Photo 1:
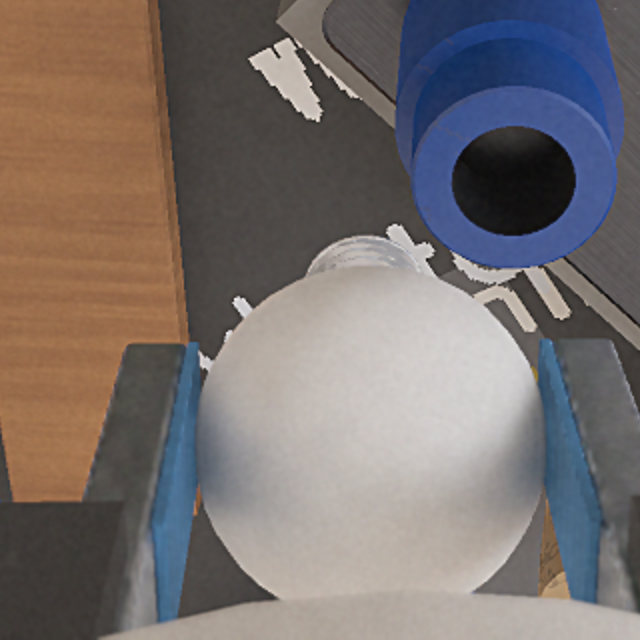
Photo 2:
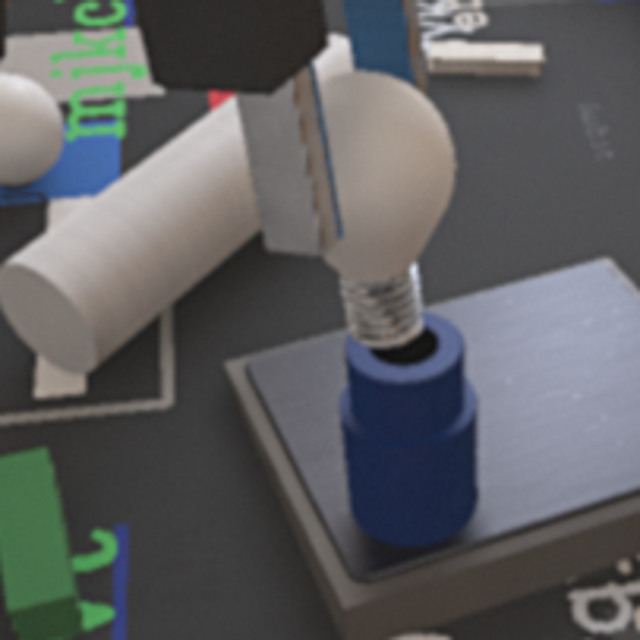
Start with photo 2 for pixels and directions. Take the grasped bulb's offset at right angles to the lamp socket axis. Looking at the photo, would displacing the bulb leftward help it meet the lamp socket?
No
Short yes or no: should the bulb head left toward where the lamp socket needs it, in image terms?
No
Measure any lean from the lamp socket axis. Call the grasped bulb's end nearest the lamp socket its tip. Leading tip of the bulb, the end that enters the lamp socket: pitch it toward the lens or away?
Away
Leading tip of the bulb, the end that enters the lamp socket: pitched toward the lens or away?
Toward the lens
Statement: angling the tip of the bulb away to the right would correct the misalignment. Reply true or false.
false
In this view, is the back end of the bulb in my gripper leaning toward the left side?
Yes
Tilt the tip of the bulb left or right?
Left
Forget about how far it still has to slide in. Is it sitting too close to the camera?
Yes
